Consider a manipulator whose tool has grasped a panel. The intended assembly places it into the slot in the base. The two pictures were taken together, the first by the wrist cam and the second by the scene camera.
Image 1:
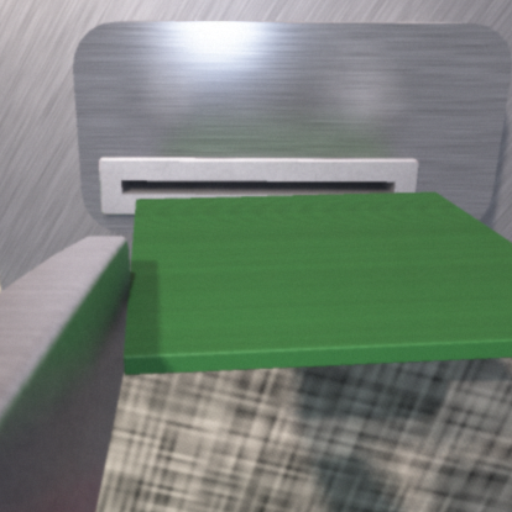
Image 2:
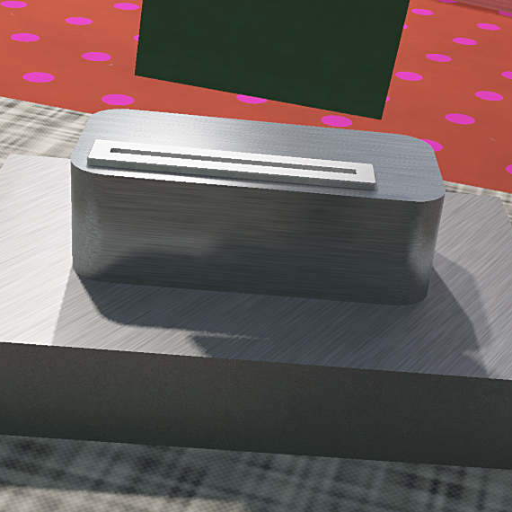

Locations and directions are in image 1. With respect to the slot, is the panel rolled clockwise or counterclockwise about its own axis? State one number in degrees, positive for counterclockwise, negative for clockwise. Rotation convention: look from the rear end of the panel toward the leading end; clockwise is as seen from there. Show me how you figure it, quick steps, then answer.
Across its leading end, its midline runs from (137, 204) to (433, 197)
Matched to the slot, that would run from (137, 203) to (433, 198)
So it's rolled about 0°
Final answer: 0

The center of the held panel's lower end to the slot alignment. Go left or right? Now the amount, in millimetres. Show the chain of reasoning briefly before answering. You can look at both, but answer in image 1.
Leading end at (288, 200), slot at (258, 188)
Gap along the axis ≈ 18.6 mm
Pushed straight in, it lands at (280, 181)
Its miss has a component of 22.6 px right
Scale that way ≈ 3.99 px/mm
Offset = 22.6 / 3.99 = 5.7 mm
Final answer: 5.7 mm left

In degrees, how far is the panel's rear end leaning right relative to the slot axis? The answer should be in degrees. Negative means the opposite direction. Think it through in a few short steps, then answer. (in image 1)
Leading end at (288, 200)
50 mm back along its center line: (349, 289)
If it were straight, that would be at (320, 285)
The difference has a component of 29.5 px right
At about 6.46 px/mm, that's 29.5 / 6.46 = 4.6 mm
Its rear end leans asin(4.6 / 50) = 5° that way, so its leading end points left
Final answer: 5

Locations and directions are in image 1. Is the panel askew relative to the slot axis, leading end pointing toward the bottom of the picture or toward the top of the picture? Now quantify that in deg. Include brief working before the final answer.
Leading end at (288, 200)
50 mm back along its center line: (349, 289)
If it were straight, that would be at (320, 285)
The difference has a component of 4.4 px toward the bottom of the picture
At about 5.97 px/mm, that's 4.4 / 5.97 = 0.7 mm
Its rear end leans asin(0.7 / 50) = 1° that way, so its leading end points toward the top of the picture
Final answer: 1 degree up

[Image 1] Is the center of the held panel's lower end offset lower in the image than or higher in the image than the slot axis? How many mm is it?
1.6 mm higher
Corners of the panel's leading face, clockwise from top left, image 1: (137, 198), (434, 191), (432, 203), (137, 210)
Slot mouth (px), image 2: (234, 161)
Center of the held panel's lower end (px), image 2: (259, 96)
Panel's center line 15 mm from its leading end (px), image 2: (269, 43)
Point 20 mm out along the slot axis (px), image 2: (239, 91)
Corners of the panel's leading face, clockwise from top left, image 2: (136, 72), (379, 116), (380, 120), (135, 75)
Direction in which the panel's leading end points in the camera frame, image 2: [-0.20, 0.84, 0.51]
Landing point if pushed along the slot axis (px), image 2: (254, 160)

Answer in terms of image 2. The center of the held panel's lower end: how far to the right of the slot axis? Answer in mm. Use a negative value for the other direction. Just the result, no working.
5.7

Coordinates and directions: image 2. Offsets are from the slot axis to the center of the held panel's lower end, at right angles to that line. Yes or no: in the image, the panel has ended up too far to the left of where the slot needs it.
No
